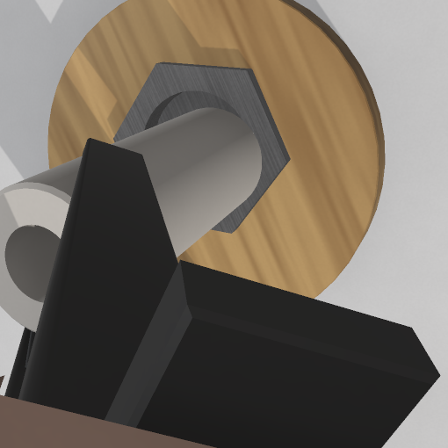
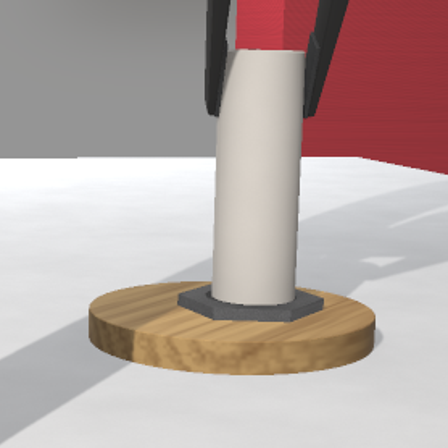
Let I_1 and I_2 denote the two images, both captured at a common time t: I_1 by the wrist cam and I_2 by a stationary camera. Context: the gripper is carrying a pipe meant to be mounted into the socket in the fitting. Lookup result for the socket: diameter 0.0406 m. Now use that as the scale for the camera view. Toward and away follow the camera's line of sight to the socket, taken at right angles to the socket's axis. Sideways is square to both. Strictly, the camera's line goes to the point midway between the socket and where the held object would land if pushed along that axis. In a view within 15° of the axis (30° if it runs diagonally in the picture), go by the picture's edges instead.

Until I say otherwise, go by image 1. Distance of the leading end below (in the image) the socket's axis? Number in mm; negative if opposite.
6.0
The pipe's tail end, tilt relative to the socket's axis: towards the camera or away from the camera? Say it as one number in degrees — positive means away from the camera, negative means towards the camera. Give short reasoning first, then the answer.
If it were straight, the pipe would be seen about 24° from end-on
It's seen about 24° from end-on
Its tail end leans 24 - 24 = 0°
Final answer: 0
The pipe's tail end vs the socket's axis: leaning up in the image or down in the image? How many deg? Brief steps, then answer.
Leading end at (210, 161)
50 mm back along its center line: (148, 198)
If it were straight, that would be at (147, 197)
The difference has a component of 1.0 px down in the image
At about 3.5 px/mm, that's 1.0 / 3.5 = 0.3 mm
Its tail end leans asin(0.3 / 50) = 0° that way
Final answer: 0°
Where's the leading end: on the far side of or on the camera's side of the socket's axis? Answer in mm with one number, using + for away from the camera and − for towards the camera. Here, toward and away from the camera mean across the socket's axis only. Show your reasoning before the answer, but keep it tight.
Image 1: leading end at (210, 161), socket at (194, 149)
Image 2: leading end at (253, 296), socket at (250, 295)
Let g be the gap along the axis, d the offset away from image 1's camera, and s the offset downward in image 1
s ≈ 6.0 mm
In image 1 it looks -3.2 mm out along the axis: 0.42 g + 0.91 d - 0.03 s = -3.2
In image 2 it looks -0.1 mm out along the axis: 0.98 g + 0.08 d - 0.18 s = -0.1
Solving: g = 1.3 mm, d = -3.9 mm
Final answer: -3.9
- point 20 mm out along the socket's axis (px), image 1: (171, 162)
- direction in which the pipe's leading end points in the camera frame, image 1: [0.48, -0.34, 0.81]
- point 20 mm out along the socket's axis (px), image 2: (252, 251)
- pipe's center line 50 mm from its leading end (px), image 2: (257, 182)
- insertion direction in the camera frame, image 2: [-0.02, 0.98, 0.19]
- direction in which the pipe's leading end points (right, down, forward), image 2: [-0.02, 0.98, 0.20]
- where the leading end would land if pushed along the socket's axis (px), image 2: (253, 299)
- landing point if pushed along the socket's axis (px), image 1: (211, 160)
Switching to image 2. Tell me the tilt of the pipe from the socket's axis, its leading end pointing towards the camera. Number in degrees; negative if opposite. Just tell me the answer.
0
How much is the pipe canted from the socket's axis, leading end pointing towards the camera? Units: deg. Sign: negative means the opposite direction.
0
